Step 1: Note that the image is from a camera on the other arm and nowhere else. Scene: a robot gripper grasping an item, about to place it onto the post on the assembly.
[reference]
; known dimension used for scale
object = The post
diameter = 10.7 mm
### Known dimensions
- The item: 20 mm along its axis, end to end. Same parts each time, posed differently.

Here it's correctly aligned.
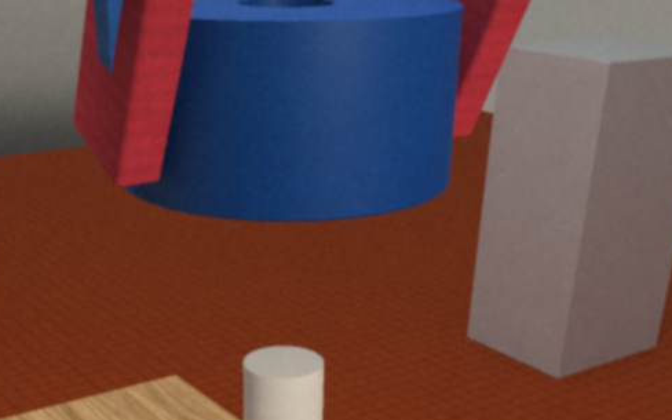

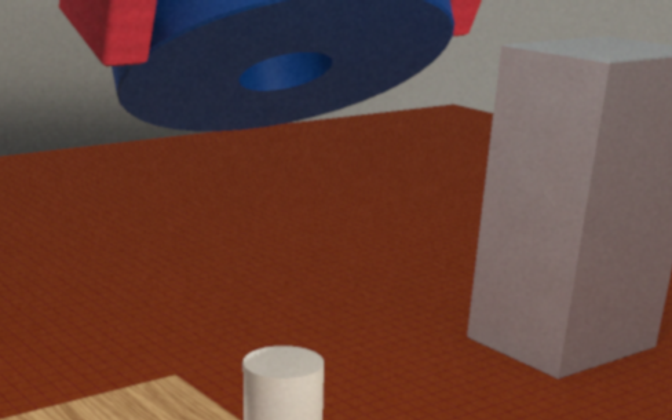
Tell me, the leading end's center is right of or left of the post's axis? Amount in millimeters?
0.0 mm

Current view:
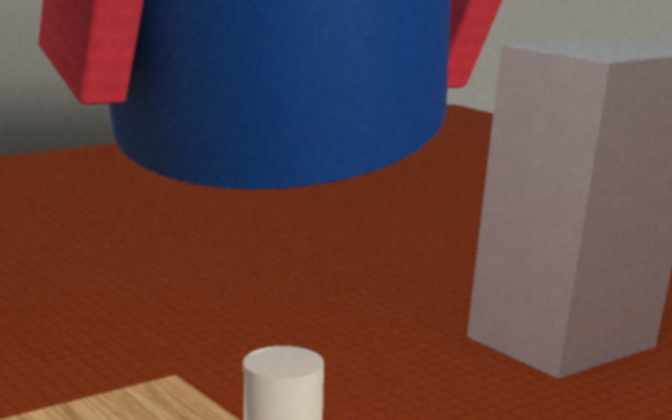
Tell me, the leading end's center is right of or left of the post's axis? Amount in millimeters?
0.8 mm left

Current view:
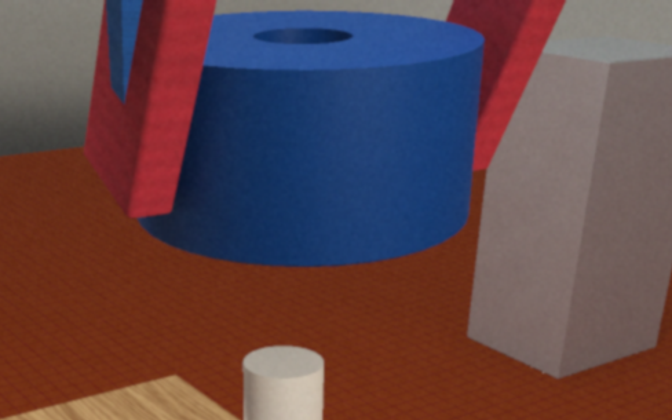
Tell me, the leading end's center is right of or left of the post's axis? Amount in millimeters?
2.1 mm right

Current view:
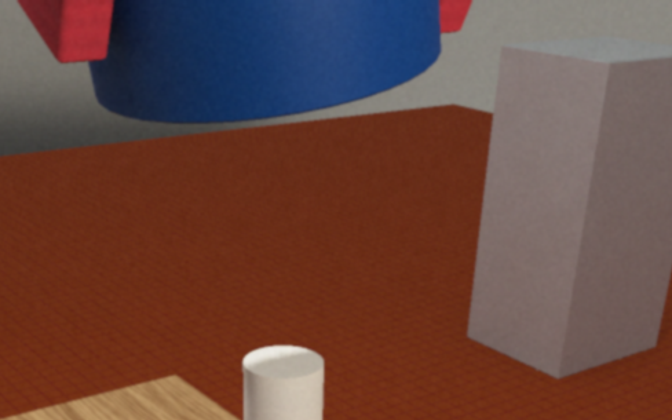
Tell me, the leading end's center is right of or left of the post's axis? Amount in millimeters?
2.2 mm left

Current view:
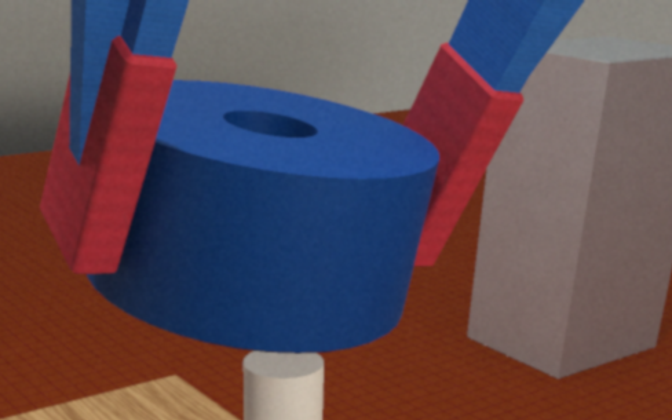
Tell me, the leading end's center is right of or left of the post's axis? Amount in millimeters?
4.9 mm left

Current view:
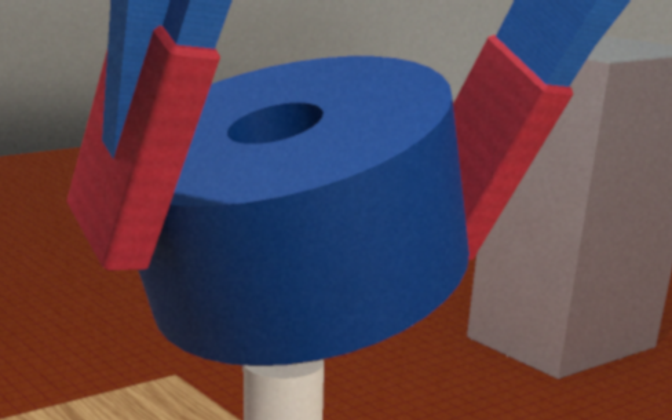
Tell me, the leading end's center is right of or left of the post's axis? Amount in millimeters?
3.0 mm right

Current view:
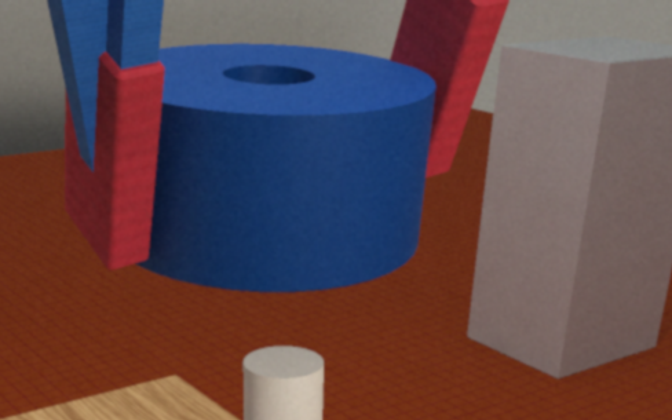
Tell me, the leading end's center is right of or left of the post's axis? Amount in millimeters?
2.7 mm left
